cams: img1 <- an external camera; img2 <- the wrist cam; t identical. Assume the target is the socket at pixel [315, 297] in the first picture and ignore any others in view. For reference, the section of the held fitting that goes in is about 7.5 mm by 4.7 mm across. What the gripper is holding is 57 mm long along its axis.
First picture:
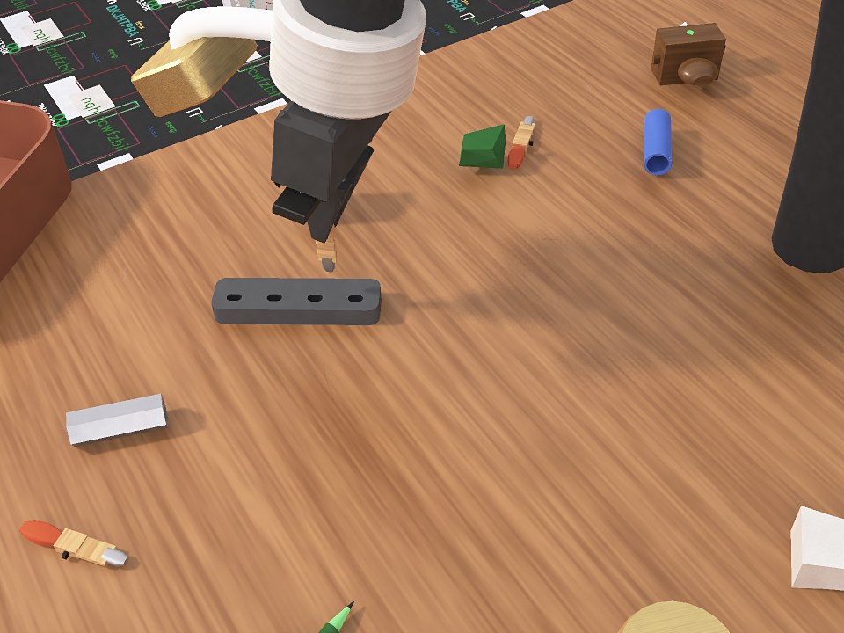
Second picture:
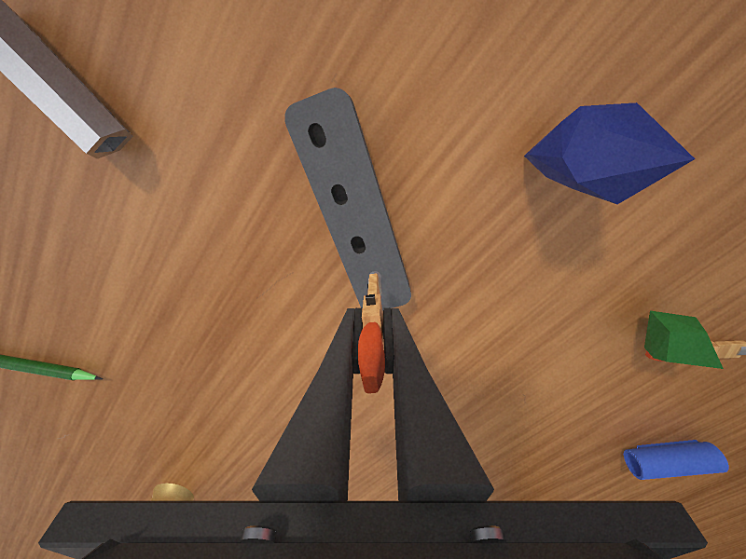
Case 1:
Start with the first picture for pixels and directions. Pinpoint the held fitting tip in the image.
[329, 270]
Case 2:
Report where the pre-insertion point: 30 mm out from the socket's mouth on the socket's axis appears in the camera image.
[309, 258]
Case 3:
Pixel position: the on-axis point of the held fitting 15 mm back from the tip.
[326, 250]
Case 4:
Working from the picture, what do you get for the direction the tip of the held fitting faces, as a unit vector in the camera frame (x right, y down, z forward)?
[0.03, 0.69, 0.72]
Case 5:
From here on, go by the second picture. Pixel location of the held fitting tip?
[375, 276]
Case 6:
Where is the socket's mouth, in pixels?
[358, 245]
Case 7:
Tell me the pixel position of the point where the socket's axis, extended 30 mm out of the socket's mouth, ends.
[352, 275]
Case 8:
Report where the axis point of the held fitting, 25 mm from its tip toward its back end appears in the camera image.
[374, 309]
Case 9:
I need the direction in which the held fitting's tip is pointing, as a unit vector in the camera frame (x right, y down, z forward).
[0.03, -0.46, 0.89]
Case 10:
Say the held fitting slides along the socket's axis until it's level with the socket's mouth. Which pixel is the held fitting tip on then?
[376, 259]
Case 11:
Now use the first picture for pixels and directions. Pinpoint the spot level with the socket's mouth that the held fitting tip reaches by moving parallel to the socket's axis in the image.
[332, 291]
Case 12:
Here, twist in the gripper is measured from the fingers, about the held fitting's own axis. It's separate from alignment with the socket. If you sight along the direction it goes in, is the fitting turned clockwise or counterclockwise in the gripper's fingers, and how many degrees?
Counterclockwise, 8.2 degrees
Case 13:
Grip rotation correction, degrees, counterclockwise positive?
-8.2°
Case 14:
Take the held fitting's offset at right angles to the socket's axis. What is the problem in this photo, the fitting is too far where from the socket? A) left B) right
B
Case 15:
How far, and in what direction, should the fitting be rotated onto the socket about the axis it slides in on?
10.1 degrees counterclockwise
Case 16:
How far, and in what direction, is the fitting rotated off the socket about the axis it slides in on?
10.1 degrees clockwise
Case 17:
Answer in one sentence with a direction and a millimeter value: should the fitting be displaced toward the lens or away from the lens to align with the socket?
It should be displaced 3.5 mm toward the lens.
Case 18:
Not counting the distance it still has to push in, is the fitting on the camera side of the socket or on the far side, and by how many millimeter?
On the far side, 3.5 mm.
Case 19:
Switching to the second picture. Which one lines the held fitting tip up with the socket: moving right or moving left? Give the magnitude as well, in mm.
8.7 mm left
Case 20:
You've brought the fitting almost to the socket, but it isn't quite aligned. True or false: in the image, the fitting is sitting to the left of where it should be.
False
